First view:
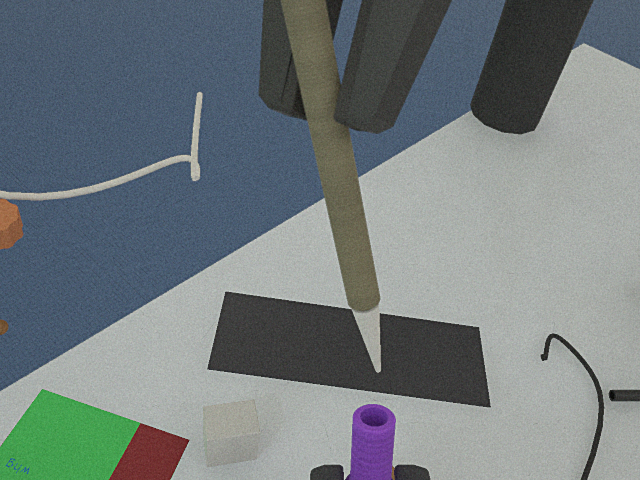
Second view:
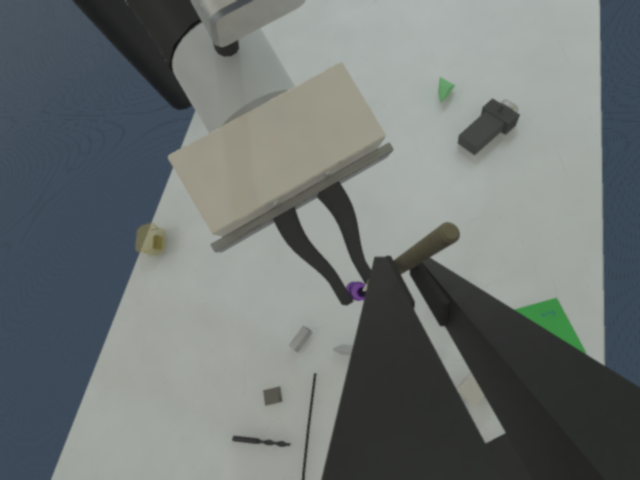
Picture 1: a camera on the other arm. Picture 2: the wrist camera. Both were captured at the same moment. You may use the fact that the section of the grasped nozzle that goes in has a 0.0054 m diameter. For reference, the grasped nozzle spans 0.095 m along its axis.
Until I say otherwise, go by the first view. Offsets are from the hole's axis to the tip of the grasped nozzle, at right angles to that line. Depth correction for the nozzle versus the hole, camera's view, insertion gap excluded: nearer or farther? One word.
farther

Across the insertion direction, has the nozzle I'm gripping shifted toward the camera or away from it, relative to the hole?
It has shifted toward the camera.

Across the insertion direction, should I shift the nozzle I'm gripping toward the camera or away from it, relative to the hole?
I should shift it away from the camera.

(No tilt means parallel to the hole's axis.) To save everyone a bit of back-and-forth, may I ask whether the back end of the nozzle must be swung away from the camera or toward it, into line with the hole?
Away

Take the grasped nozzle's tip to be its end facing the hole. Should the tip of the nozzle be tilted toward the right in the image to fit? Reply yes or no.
no

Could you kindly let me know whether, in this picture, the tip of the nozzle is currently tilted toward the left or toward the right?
The tip is tilted toward the right.

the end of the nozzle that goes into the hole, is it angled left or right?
right
